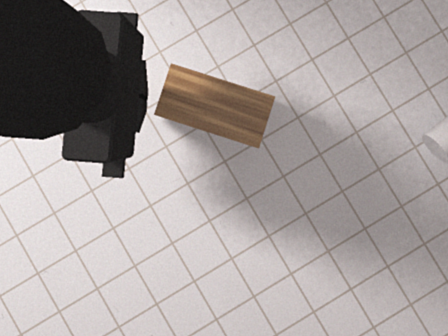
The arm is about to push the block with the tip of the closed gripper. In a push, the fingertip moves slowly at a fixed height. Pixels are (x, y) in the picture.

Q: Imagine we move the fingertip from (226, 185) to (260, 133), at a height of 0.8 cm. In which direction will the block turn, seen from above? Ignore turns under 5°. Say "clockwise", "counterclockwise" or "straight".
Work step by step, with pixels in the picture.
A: In the picture, it goes mostly up.
The center of mass is at (216, 106).
The push's line passes right of the center of mass.
Pushing up, right of the center of mass, turns it counterclockwise.
Answer: counterclockwise
